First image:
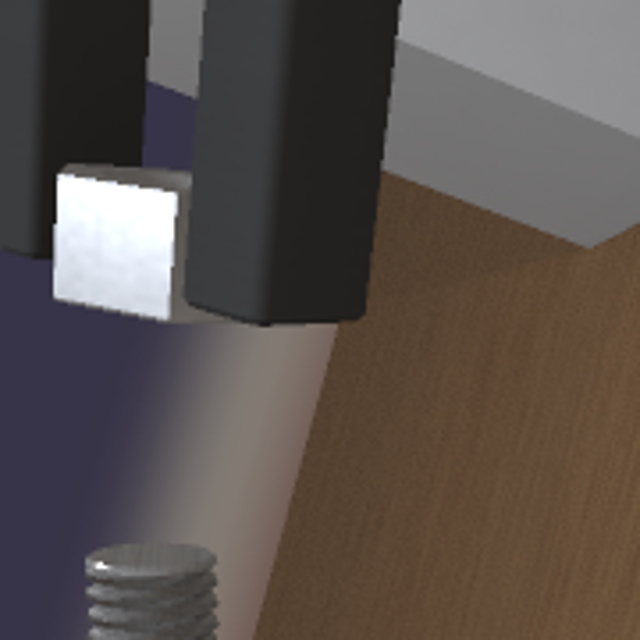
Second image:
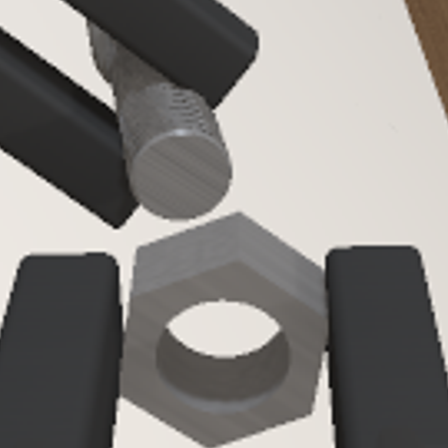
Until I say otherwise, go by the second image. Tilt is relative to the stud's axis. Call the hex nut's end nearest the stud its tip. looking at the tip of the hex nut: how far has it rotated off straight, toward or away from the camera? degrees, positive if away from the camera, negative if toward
+1.7°
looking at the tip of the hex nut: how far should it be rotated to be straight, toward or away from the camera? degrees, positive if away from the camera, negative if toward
-1.7°
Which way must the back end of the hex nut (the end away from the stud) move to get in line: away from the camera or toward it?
Away from the camera
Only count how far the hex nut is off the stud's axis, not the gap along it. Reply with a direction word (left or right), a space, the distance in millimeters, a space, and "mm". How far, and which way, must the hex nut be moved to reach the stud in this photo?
left 0.6 mm
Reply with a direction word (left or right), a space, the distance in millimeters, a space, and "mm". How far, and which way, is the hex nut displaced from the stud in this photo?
right 0.6 mm
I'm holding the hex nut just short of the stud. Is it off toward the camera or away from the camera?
It's off away from the camera.
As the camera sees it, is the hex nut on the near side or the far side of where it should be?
the far side
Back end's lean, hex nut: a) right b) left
b
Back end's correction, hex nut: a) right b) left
a
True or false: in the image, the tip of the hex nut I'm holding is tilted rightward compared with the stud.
True
